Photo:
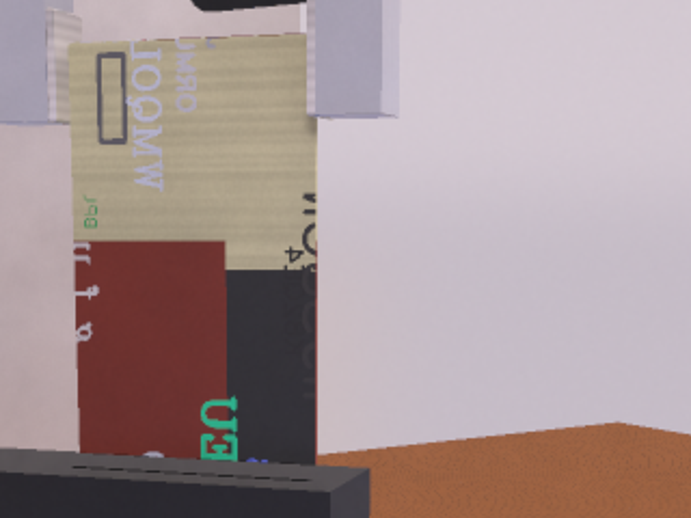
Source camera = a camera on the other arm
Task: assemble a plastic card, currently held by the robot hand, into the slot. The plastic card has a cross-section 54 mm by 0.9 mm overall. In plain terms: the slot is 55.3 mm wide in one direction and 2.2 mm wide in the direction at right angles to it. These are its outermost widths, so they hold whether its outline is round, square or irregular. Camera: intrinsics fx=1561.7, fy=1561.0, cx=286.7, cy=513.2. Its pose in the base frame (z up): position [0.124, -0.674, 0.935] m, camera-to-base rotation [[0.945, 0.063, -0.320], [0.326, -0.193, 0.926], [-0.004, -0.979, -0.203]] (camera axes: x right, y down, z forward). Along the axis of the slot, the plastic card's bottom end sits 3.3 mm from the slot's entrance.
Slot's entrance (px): (188, 473)
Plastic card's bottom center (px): (195, 458)
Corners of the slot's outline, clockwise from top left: (70, 467), (74, 466), (312, 480), (309, 481)
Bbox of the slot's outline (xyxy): [70, 466, 312, 481]
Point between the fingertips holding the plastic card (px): (190, 120)
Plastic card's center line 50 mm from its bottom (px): (192, 219)
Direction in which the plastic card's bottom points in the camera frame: [0.00, 0.98, 0.19]
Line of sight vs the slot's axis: 79.8 degrees
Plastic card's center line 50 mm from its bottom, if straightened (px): (191, 219)
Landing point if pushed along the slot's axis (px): (195, 474)
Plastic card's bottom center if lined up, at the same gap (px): (188, 458)
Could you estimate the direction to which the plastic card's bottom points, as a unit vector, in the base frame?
[0.00, -0.01, -1.00]
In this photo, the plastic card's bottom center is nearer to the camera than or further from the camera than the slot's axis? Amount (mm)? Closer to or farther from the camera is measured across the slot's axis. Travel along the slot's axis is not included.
Hard to tell from this view: probably between 5.0 mm nearer and 6.0 mm further. I'd look again from closer, or from another side.
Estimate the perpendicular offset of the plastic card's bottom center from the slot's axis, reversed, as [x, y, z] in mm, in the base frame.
[-1.6, 0.1, 0.0]
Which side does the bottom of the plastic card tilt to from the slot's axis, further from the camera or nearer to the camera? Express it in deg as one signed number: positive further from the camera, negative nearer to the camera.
-0.8
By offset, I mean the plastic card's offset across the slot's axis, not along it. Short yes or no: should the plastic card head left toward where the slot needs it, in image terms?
Yes
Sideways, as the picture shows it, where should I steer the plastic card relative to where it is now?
Further left
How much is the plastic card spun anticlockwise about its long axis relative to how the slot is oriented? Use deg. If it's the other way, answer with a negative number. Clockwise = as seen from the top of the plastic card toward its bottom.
0.0
